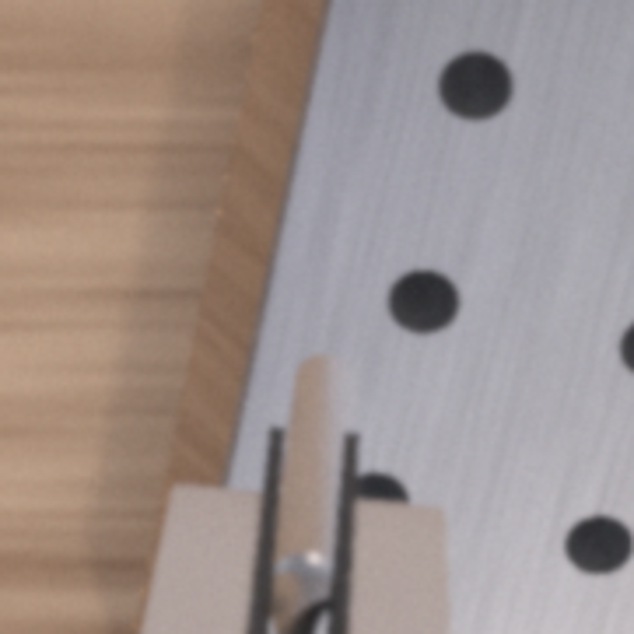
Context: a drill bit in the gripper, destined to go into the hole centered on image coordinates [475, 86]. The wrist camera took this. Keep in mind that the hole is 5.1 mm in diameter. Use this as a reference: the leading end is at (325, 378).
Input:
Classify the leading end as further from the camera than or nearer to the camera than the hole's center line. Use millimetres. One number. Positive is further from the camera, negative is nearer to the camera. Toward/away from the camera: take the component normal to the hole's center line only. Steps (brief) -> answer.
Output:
Leading end at (325, 378), hole at (475, 86)
Gap along the axis ≈ 29.9 mm
Pushed straight in, it lands at (342, 170)
Its miss has a component of 88.3 px further from the camera
Scale that way ≈ 13.55 px/mm
Offset = 88.3 / 13.55 = 6.5 mm
Final answer: +6.5

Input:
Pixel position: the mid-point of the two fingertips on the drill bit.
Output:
(301, 591)

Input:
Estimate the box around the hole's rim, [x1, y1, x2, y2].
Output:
[437, 50, 513, 121]

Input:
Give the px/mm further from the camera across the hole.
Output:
13.8
